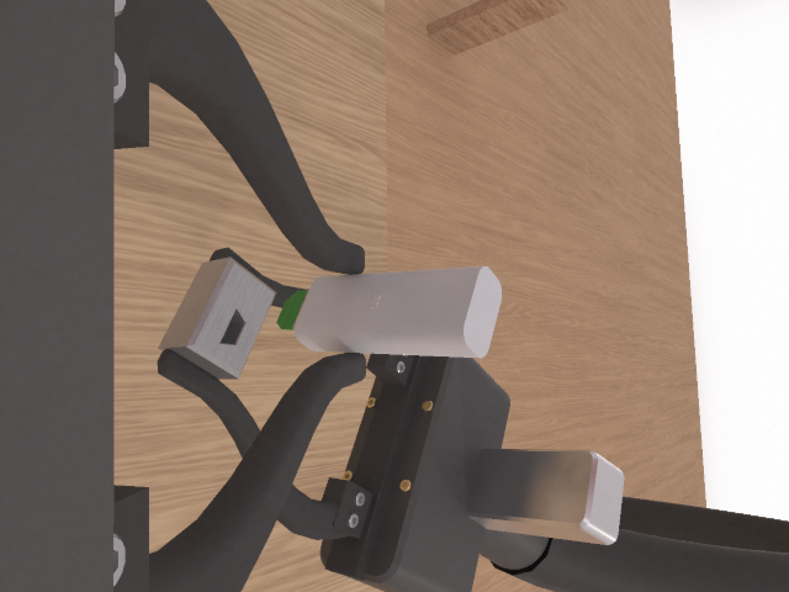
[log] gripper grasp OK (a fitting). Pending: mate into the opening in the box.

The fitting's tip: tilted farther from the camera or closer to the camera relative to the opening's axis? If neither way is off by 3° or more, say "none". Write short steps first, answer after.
If it were straight, the fitting would be seen about 41° from end-on
It's seen about 42° from end-on
Its tail end leans 42 - 41 = 1° farther from the camera, so its tip points closer to the camera
Answer: none

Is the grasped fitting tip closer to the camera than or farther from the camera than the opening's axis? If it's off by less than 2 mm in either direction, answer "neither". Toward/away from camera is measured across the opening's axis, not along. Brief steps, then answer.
Tip at (283, 314), opening at (234, 329)
Gap along the axis ≈ 28.1 mm
Pushed straight in, it lands at (221, 320)
Its miss has a component of 12.9 px closer to the camera
Scale that way ≈ 2.84 px/mm
Offset = 12.9 / 2.84 = 4.5 mm
Answer: closer

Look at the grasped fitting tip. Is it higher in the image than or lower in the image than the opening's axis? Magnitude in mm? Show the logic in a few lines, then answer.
Tip at (283, 314), opening at (234, 329)
Gap along the axis ≈ 28.1 mm
Pushed straight in, it lands at (221, 320)
Its miss has a component of 10.1 px up in the image
Scale that way ≈ 3.36 px/mm
Offset = 10.1 / 3.36 = 3.0 mm
Answer: higher, 3.0 mm

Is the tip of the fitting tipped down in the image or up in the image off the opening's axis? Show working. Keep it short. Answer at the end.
Tip at (283, 314)
50 mm back along its center line: (441, 312)
If it were straight, that would be at (437, 298)
The difference has a component of 14.2 px down in the image
At about 4.66 px/mm, that's 14.2 / 4.66 = 3.0 mm
Its tail end leans asin(3.0 / 50) = 3° that way, so its tip points up in the image
Answer: up

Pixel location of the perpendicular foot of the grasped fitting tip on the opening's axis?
(297, 323)
